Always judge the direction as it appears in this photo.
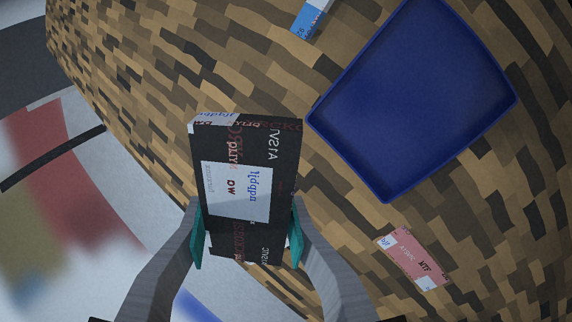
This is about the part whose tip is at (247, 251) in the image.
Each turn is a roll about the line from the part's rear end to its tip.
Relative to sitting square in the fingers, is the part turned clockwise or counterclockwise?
clockwise
